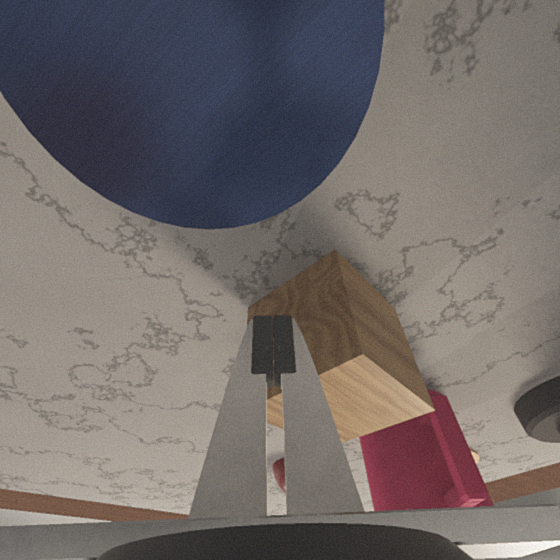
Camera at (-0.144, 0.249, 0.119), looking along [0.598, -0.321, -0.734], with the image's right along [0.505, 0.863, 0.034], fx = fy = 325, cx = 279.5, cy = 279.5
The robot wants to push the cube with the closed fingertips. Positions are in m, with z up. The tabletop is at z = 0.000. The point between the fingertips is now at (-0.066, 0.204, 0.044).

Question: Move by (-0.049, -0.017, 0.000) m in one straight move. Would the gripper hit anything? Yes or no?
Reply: No
